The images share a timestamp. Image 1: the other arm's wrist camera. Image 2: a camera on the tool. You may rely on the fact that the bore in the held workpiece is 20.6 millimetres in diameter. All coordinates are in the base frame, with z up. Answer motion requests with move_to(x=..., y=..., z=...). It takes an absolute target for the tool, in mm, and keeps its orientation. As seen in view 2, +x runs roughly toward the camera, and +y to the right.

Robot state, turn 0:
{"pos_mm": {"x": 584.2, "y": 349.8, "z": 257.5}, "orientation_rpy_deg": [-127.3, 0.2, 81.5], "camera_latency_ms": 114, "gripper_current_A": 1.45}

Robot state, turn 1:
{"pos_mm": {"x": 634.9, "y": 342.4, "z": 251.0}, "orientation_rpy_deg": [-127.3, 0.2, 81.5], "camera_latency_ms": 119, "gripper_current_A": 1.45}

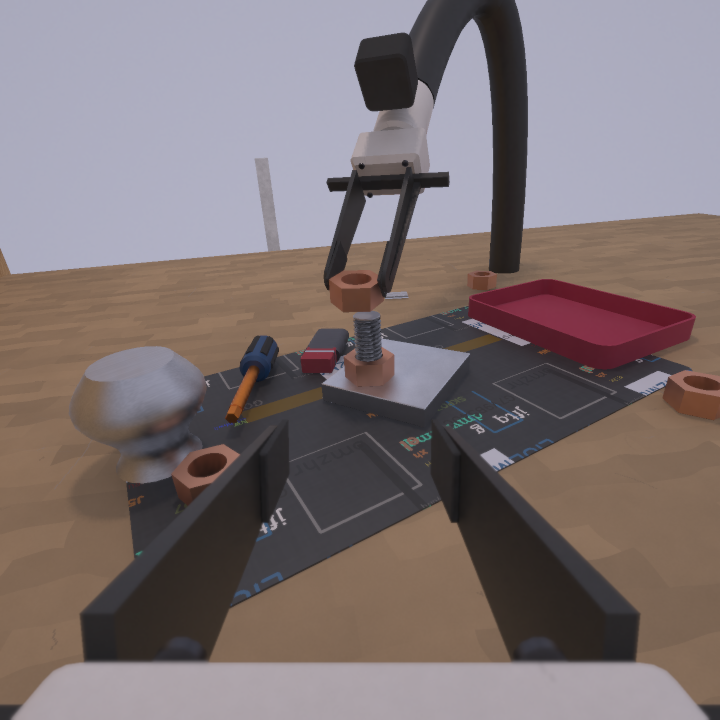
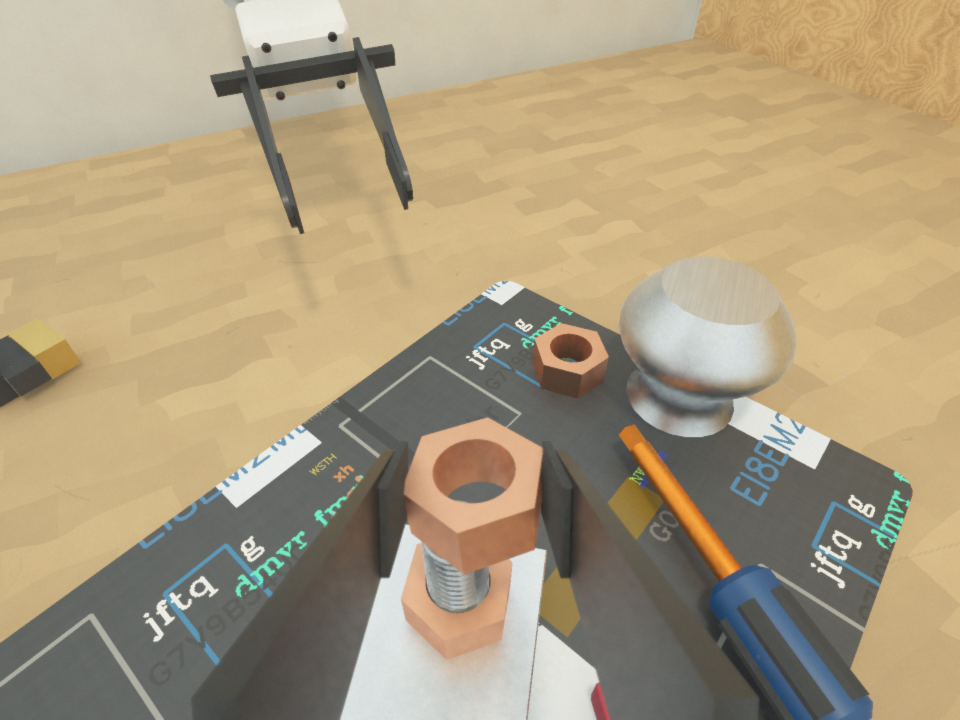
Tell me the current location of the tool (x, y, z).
{"x": 634.9, "y": 342.4, "z": 251.0}
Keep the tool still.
move_to(x=634.9, y=342.4, z=251.0)
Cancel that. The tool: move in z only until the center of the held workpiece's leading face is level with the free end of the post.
move_to(x=634.9, y=342.4, z=242.0)
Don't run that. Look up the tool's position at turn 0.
{"x": 584.2, "y": 349.8, "z": 257.5}
